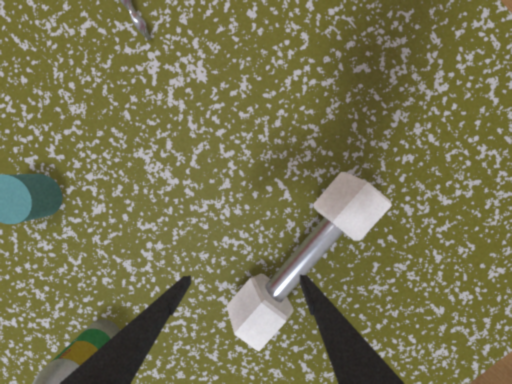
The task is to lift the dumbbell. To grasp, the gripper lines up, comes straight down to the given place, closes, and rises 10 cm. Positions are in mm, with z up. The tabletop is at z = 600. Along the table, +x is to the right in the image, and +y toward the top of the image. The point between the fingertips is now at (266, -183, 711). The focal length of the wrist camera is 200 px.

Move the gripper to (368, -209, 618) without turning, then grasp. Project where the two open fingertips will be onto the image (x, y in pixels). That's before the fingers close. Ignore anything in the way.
(309, 255) and (372, 255)

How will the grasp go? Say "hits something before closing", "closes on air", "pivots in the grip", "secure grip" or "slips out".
hits something before closing

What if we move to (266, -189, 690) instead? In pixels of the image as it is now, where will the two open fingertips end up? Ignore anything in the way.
(201, 271) and (293, 271)

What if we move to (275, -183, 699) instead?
(209, 269) and (308, 269)
